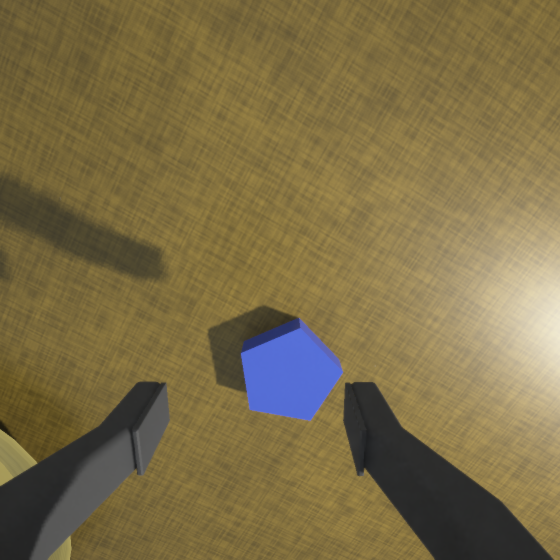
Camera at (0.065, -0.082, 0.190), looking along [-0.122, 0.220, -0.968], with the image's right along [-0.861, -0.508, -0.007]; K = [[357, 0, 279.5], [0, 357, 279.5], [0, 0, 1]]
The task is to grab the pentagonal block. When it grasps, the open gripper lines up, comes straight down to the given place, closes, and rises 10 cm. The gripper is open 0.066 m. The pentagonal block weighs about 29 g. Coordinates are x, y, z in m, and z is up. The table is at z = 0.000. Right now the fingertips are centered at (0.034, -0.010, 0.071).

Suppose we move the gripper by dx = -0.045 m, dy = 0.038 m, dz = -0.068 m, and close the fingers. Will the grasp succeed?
No.

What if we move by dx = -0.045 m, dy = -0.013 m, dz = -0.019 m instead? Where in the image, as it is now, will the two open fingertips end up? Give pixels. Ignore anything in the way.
(288, 399) and (440, 400)

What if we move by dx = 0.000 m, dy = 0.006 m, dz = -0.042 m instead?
(189, 361) and (323, 361)

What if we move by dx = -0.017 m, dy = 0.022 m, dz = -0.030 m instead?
(198, 416) and (337, 416)

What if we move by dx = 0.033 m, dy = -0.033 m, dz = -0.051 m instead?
(168, 256) and (305, 256)
